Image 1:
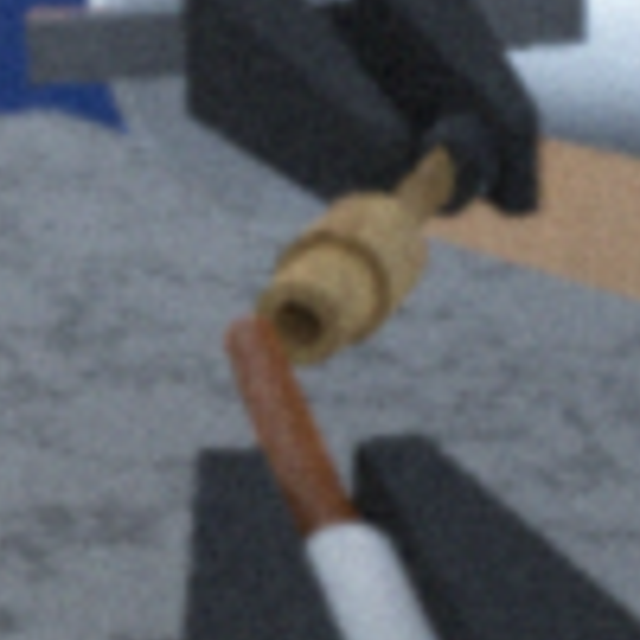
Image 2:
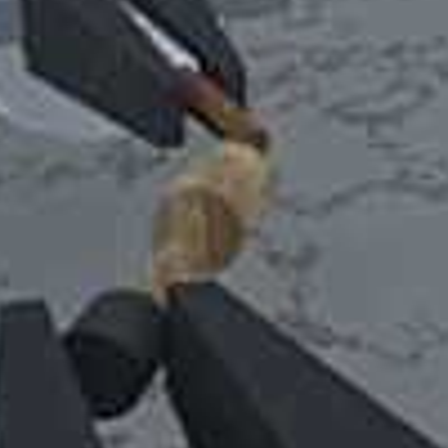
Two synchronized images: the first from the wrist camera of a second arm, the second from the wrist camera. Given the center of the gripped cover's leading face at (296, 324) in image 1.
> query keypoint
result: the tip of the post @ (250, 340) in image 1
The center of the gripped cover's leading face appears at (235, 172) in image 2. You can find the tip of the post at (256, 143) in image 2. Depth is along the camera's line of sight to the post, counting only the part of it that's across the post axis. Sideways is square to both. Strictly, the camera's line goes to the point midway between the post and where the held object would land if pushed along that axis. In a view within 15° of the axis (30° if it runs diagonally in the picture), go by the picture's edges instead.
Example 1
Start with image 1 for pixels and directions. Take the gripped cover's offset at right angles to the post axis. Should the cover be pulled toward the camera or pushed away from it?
pulled

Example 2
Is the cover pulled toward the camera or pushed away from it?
pushed
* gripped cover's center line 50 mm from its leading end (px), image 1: (434, 183)
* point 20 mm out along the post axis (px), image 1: (222, 269)
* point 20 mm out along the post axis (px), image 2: (300, 183)
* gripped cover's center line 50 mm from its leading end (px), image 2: (135, 319)
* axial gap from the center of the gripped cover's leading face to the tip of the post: 7.2 mm
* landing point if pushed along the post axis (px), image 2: (222, 157)
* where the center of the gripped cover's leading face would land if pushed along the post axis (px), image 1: (310, 351)

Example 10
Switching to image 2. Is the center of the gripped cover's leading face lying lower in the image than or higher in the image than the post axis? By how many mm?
lower, 2.2 mm
